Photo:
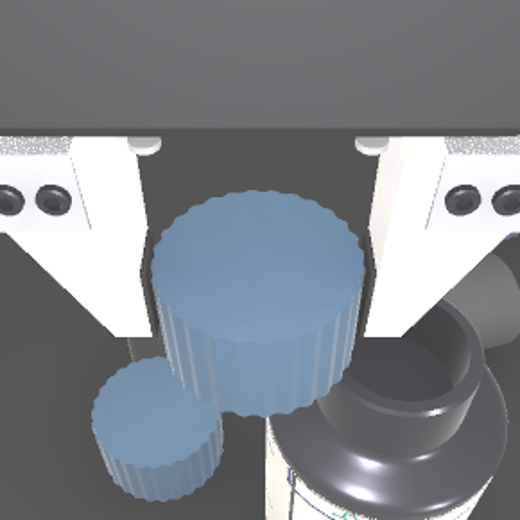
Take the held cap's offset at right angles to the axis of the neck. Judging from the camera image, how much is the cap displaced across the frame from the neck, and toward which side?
34 mm toward the left
